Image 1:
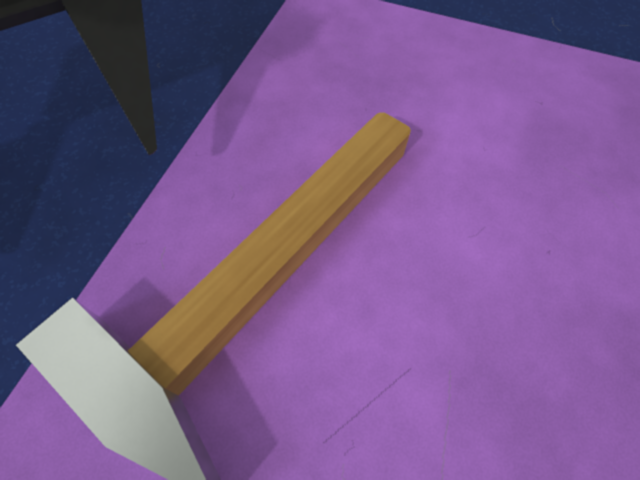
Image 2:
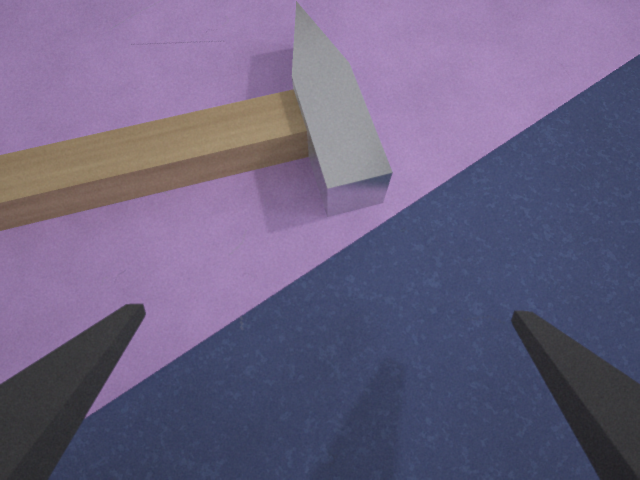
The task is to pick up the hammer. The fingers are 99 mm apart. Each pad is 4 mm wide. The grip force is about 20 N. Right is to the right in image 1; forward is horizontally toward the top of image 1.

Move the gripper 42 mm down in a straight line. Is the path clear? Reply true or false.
false
